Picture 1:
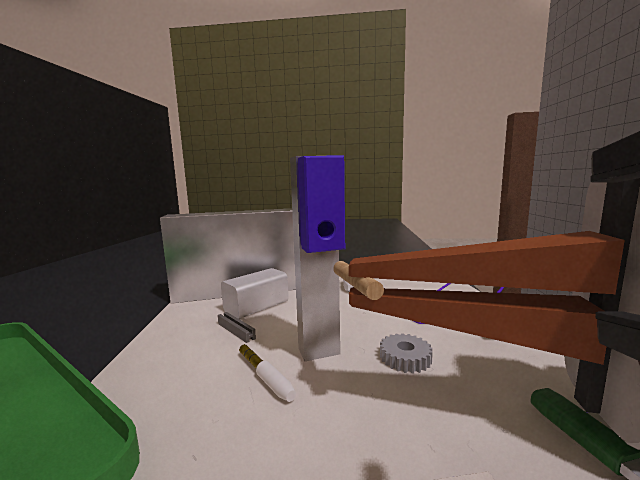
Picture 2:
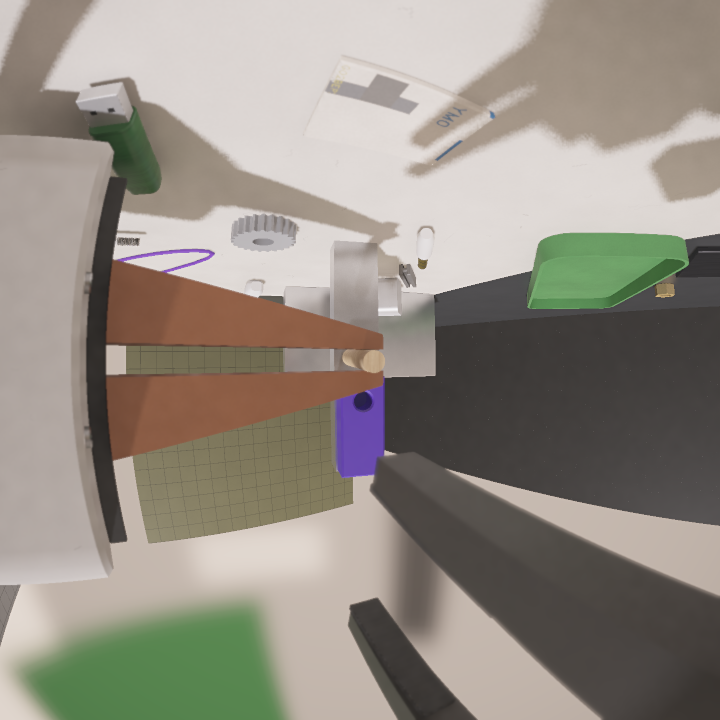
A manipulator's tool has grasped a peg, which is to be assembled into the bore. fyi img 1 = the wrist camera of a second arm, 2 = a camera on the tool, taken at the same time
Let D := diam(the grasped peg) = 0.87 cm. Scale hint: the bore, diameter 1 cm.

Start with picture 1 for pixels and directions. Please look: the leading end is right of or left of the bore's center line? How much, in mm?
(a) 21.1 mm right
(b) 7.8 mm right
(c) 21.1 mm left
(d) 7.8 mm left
b
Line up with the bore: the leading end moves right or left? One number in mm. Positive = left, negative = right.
7.8
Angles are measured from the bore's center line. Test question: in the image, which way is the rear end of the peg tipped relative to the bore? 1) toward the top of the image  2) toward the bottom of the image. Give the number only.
1
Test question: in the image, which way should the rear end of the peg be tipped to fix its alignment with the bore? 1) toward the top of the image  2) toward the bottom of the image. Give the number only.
2
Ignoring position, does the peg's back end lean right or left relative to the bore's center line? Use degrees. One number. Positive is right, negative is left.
0
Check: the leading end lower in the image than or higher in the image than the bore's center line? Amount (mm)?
22.7 mm lower
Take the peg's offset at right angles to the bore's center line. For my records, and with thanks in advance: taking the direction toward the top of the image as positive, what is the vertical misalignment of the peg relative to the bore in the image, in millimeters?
-22.7 mm
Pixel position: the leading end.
(340, 268)
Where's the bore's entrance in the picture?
(326, 230)
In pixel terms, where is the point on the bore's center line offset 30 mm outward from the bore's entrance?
(346, 239)
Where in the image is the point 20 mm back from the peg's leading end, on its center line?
(353, 276)
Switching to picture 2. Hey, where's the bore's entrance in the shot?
(363, 401)
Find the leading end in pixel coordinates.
(350, 357)
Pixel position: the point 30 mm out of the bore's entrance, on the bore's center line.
(379, 409)
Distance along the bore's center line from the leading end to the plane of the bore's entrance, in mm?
2.7 mm
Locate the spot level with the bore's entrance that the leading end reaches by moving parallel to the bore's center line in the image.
(349, 357)
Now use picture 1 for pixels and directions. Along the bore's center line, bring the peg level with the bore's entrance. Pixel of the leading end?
(338, 266)
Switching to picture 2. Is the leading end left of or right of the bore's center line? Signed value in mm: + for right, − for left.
-7.3
